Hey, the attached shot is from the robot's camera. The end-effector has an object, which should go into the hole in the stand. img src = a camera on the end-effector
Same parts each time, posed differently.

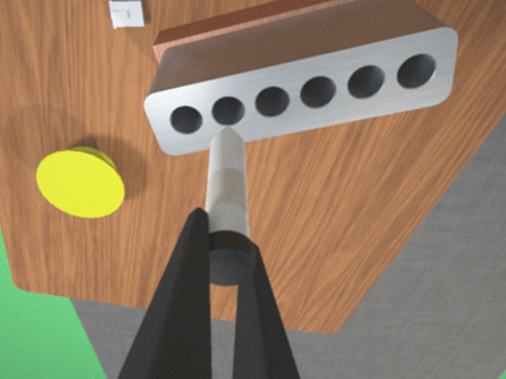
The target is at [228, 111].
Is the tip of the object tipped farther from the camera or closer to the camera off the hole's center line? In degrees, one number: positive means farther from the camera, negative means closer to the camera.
0.0

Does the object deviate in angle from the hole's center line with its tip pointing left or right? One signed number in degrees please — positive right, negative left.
0.0
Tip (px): [228, 129]
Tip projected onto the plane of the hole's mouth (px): [228, 111]
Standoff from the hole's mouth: 17 mm

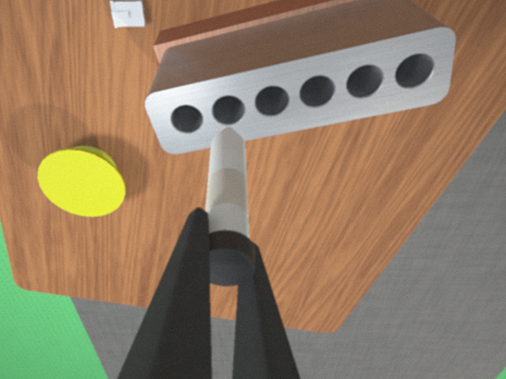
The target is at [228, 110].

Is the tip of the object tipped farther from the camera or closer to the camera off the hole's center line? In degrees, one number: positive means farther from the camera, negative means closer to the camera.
0.1

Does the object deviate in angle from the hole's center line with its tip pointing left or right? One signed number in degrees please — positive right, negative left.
0.1
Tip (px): [228, 129]
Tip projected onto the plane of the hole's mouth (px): [228, 110]
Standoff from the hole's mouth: 19 mm

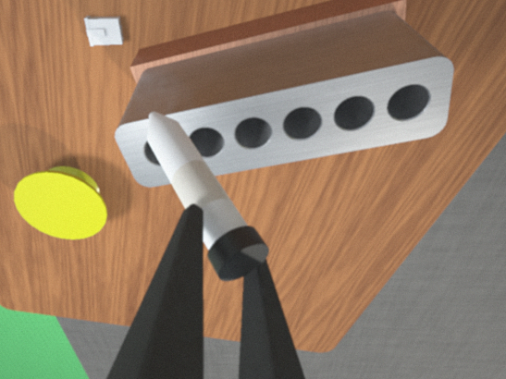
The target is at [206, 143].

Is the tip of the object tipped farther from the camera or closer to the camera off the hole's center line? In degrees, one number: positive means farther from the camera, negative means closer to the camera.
-2.5

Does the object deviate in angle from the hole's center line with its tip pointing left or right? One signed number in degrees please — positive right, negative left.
-29.8
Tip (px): [153, 115]
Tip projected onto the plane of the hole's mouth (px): [154, 111]
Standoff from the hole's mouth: 3 mm

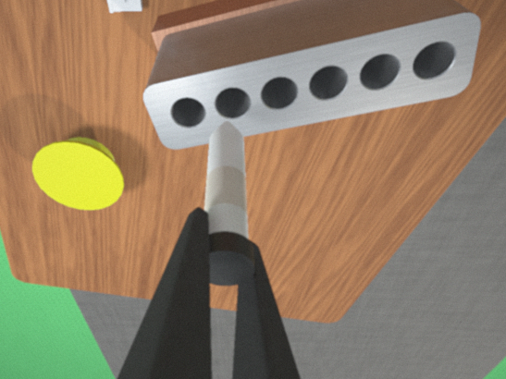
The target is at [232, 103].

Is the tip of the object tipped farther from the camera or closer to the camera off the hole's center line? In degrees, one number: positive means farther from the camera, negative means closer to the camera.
0.0

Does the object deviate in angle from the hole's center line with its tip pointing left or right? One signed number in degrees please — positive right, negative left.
0.0
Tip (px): [226, 124]
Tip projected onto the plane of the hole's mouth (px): [227, 112]
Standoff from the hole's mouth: 10 mm

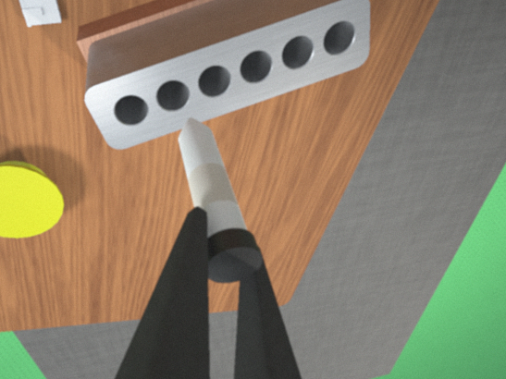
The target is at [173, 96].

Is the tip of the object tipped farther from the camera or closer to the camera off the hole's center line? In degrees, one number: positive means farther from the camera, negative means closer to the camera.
-3.2

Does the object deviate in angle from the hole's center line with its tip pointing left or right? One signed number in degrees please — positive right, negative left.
1.8
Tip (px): [190, 121]
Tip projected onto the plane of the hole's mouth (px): [182, 97]
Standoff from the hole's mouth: 24 mm
